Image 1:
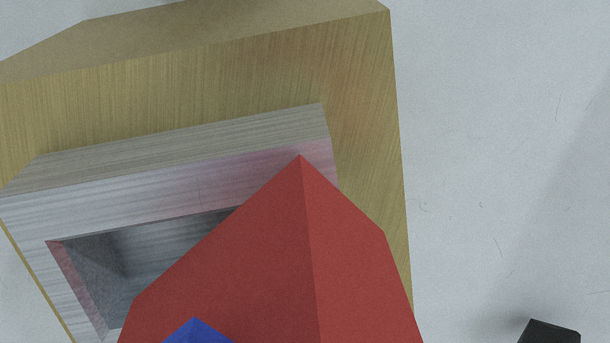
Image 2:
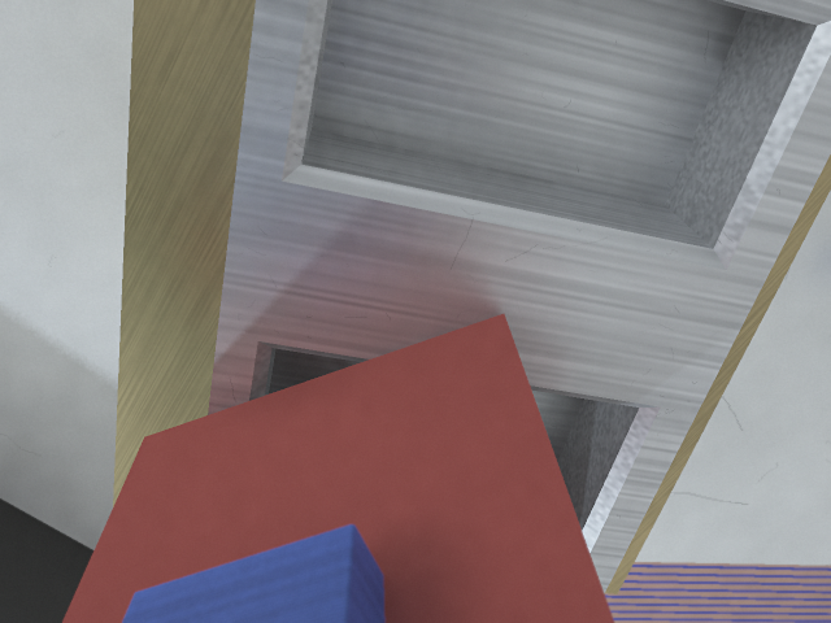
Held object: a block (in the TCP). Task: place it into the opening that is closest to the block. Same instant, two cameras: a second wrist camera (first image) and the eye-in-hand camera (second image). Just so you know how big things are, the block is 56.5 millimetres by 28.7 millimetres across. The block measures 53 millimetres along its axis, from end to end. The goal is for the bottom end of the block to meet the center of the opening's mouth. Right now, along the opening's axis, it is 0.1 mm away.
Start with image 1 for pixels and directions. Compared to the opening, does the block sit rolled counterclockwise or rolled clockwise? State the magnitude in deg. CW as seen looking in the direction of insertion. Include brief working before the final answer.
Across its leading end, its midline runs from (210, 232) to (296, 296)
Matched to the opening, that would run from (241, 217) to (268, 308)
So it's rolled about 33° counterclockwise
=> 33 degrees counterclockwise
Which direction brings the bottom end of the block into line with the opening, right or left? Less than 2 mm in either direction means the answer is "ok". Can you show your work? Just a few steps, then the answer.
Leading end at (255, 266), opening at (199, 273)
Gap along the axis ≈ 0.1 mm
Pushed straight in, it lands at (255, 265)
Its miss has a component of 54.8 px right
Scale that way ≈ 4.2 px/mm
Offset = 54.8 / 4.2 = 13.0 mm
=> left
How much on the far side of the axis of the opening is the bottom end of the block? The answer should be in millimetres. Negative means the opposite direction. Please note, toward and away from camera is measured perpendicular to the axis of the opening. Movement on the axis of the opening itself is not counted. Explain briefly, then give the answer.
Image 1: leading end at (255, 266), opening at (199, 273)
Image 2: leading end at (356, 448), opening at (441, 463)
Let g be the gap along the axis, d the offset away from image 1's camera, and s the offset to the right in image 1
s ≈ 13.1 mm
In image 1 it looks -3.9 mm out along the axis: 0.67 g + 0.74 d - 0.06 s = -3.9
In image 2 it looks -3.9 mm out along the axis: 0.66 g - 0.57 d - 0.49 s = -3.9
Solving: g = 0.1 mm, d = -4.3 mm
=> -4.3
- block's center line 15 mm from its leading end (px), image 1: (252, 313)
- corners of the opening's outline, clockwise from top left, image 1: (56, 246), (306, 200), (326, 298), (106, 336)
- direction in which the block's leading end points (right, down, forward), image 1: [-0.06, -0.48, 0.88]
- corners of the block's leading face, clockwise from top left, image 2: (144, 436), (504, 313), (555, 459), (233, 561)
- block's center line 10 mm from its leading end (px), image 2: (355, 494)
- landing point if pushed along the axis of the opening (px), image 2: (356, 447)
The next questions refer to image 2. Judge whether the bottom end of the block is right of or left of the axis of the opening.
left
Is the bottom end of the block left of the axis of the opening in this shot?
yes
